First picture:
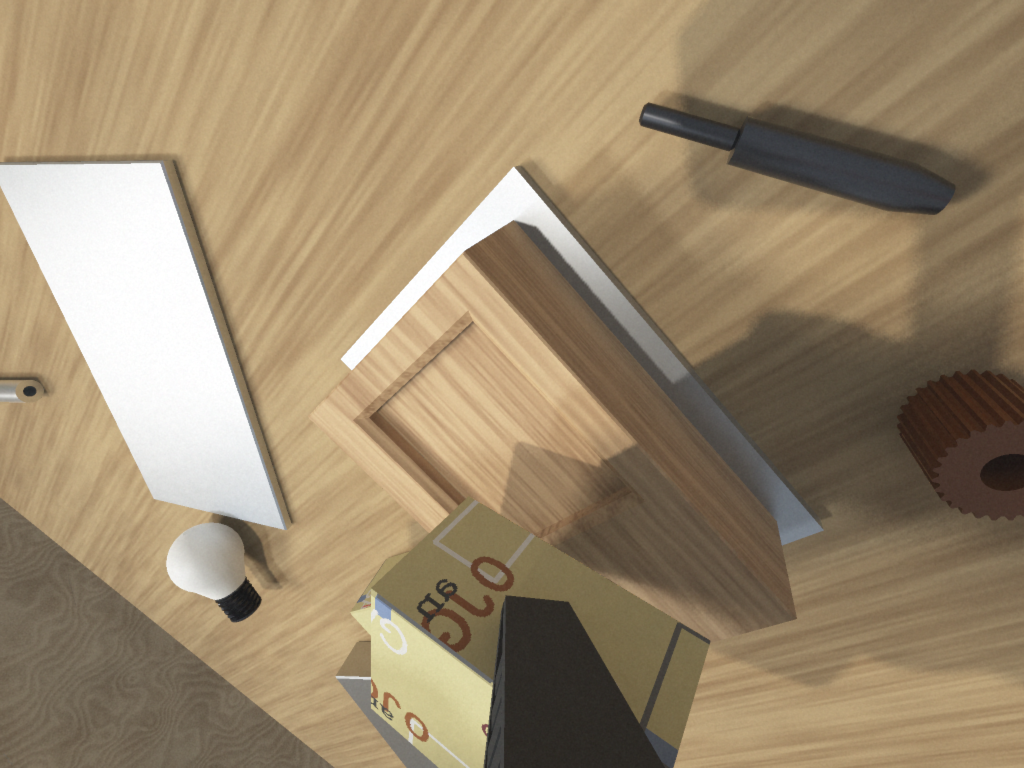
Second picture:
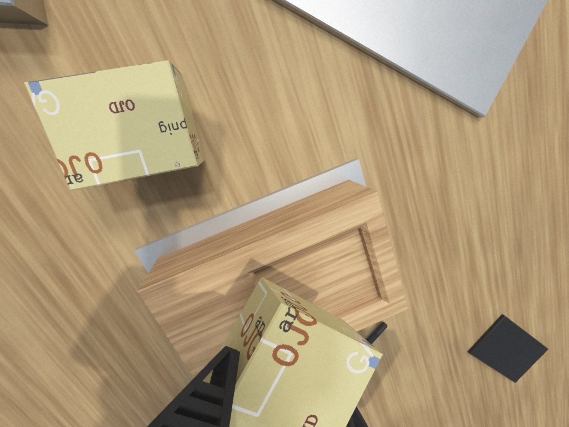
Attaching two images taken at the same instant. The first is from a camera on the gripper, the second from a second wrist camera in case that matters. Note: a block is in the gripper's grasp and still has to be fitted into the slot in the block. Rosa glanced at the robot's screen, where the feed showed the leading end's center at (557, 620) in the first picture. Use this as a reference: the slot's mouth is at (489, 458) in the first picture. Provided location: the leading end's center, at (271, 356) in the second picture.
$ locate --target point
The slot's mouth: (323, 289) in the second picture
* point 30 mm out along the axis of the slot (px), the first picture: (427, 566)
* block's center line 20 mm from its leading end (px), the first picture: (497, 717)
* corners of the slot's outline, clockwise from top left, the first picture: (364, 422), (469, 324), (631, 498), (505, 560)
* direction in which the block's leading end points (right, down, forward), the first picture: [0.53, -0.40, 0.75]
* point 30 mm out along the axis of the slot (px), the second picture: (351, 340)
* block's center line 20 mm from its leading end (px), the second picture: (288, 396)
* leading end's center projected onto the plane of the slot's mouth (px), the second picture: (265, 318)
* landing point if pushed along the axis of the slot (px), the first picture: (578, 539)
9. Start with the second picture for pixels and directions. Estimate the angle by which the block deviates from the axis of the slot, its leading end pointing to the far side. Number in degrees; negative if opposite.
+10
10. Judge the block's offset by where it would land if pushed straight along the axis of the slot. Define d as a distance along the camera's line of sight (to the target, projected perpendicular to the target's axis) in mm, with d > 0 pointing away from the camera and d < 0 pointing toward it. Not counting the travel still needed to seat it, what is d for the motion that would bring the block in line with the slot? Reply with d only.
-3
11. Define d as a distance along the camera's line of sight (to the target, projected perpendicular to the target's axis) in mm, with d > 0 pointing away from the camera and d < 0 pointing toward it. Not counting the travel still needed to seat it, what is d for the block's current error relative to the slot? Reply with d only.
3
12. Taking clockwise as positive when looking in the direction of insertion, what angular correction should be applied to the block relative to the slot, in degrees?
35°
